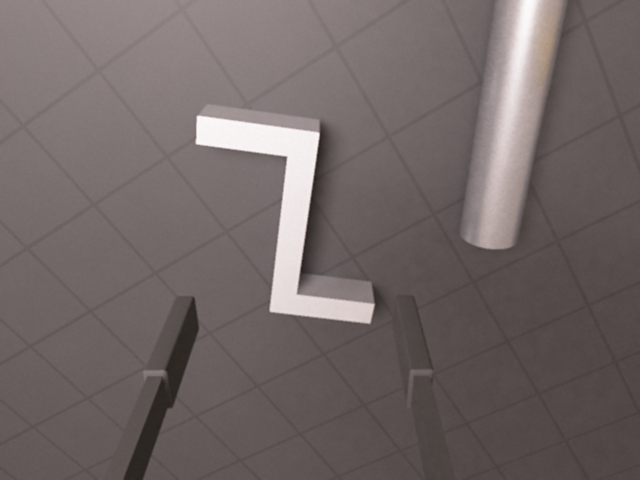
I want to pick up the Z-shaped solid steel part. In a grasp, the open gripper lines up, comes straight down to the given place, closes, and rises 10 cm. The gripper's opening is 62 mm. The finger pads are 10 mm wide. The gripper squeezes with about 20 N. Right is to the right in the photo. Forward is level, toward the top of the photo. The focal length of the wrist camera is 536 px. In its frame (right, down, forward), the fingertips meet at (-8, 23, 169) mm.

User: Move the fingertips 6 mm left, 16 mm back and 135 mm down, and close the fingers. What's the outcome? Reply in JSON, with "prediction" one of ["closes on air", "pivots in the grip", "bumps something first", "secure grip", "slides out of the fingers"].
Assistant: {"prediction": "secure grip"}

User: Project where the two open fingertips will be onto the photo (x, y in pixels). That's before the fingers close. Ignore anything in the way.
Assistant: (240, 192) and (352, 191)
